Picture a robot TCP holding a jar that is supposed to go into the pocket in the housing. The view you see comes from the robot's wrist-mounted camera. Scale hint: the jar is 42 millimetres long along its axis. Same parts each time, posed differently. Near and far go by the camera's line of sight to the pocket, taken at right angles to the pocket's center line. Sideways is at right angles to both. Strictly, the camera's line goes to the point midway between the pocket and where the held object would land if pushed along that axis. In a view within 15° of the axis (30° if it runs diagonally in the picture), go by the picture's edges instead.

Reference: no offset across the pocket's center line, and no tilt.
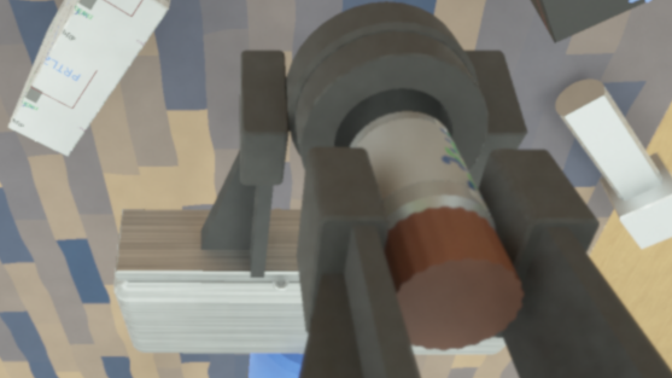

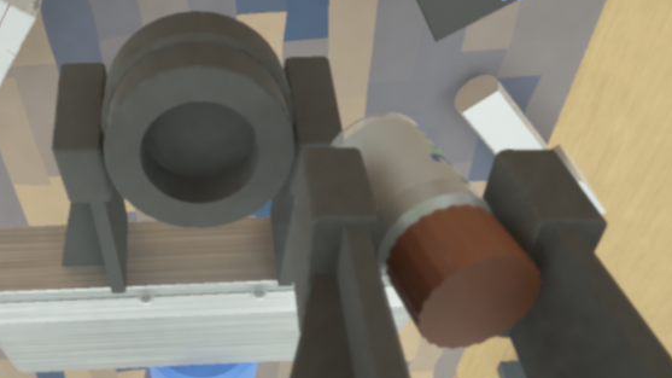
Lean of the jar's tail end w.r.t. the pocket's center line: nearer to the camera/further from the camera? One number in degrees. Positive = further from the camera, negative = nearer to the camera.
2
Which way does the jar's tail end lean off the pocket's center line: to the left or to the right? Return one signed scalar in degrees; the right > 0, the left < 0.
8
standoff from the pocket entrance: 1.4 mm

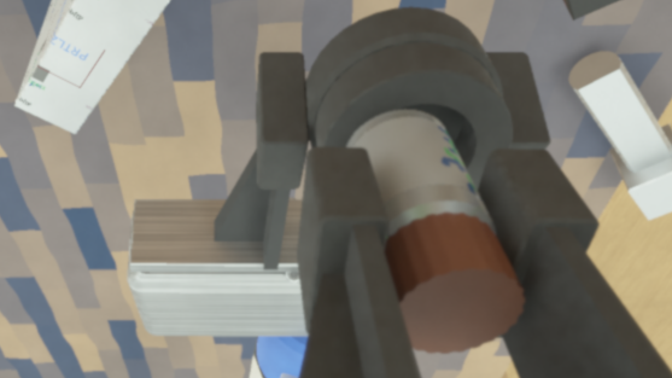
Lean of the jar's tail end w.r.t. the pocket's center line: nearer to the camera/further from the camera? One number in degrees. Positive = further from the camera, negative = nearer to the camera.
0
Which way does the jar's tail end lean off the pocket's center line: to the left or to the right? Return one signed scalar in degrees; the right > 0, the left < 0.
2
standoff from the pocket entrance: 1.0 mm

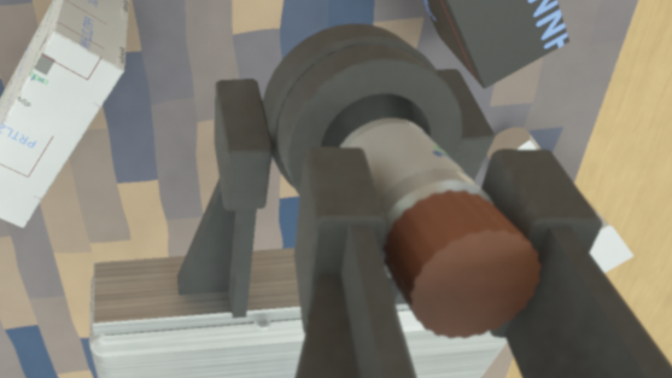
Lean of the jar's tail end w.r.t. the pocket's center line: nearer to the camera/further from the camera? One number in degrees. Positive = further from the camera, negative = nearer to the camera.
1
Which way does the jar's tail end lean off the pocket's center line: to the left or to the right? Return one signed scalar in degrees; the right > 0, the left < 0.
0
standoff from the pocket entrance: 6.9 mm

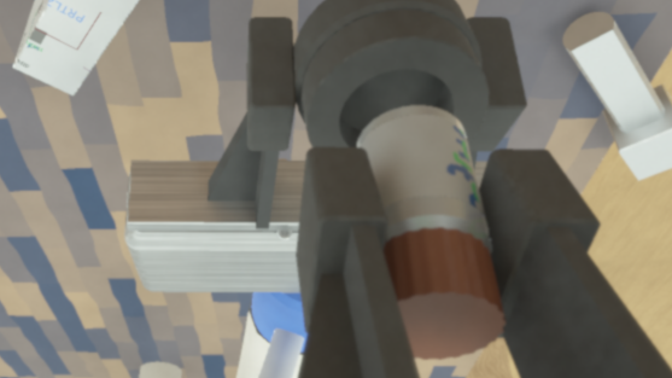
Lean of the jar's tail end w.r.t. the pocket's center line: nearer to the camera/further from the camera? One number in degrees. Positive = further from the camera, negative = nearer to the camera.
1
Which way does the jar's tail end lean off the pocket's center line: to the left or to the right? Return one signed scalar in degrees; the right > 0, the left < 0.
-5
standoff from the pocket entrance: 11.5 mm

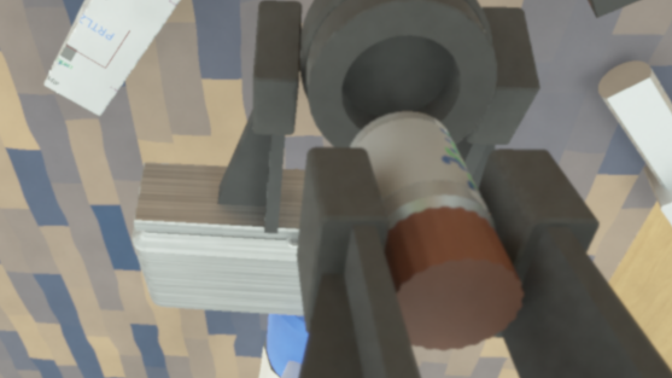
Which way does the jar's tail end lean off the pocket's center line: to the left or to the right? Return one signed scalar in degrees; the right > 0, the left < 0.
5
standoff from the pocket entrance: 11.7 mm

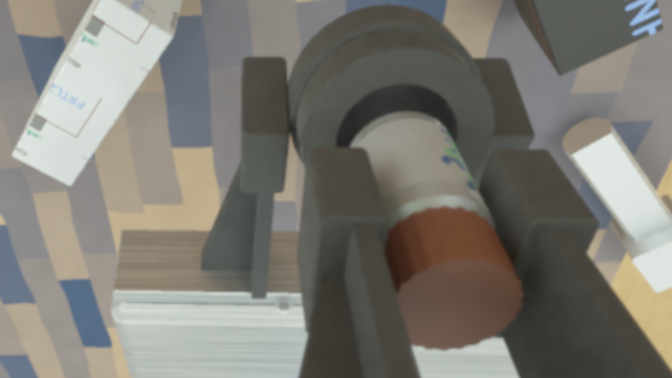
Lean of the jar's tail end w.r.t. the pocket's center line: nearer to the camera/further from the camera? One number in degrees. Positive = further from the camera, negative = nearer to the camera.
5
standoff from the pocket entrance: 0.9 mm

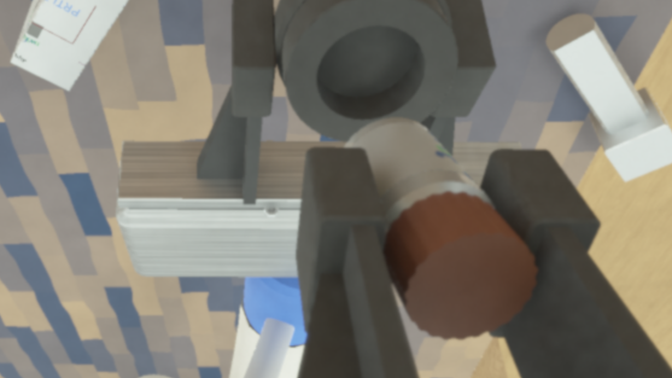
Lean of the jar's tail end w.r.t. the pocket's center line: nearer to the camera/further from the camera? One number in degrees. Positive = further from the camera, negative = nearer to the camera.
-10
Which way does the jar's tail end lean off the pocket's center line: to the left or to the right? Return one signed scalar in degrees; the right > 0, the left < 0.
10
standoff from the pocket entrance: 23.7 mm
